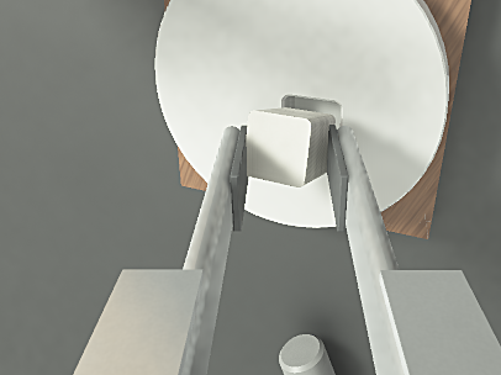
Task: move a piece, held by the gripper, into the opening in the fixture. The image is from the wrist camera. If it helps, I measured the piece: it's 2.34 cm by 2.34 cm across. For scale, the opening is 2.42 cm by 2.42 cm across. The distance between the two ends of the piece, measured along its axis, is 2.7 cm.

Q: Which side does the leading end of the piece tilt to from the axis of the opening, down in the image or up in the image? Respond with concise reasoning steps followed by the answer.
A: Leading end at (304, 140)
20 mm back along its center line: (283, 146)
If it were straight, that would be at (287, 162)
The difference has a component of 14.7 px up in the image
At about 2.52 px/mm, that's 14.7 / 2.52 = 5.8 mm
Its tail end leans asin(5.8 / 20) = 17° that way, so its leading end points down in the image
Final answer: down

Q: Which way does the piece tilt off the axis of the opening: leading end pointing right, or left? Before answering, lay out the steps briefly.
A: Leading end at (304, 140)
20 mm back along its center line: (283, 146)
If it were straight, that would be at (287, 162)
The difference has a component of 4.5 px left
At about 2.7 px/mm, that's 4.5 / 2.7 = 1.7 mm
Its tail end leans asin(1.7 / 20) = 5° that way, so its leading end points right
Final answer: right

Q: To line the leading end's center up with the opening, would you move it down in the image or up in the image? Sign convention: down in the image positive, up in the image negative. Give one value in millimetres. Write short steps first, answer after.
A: Leading end at (304, 140), opening at (310, 127)
Gap along the axis ≈ 12.3 mm
Pushed straight in, it lands at (313, 128)
Its miss has a component of 0.9 px down in the image
Scale that way ≈ 2.2 px/mm
Offset = 0.9 / 2.2 = 0.4 mm
Final answer: -0.4
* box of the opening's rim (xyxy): [282, 95, 341, 157]
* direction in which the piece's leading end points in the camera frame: [0.41, -0.08, 0.91]
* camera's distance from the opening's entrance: 18.7 cm
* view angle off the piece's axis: 22 degrees
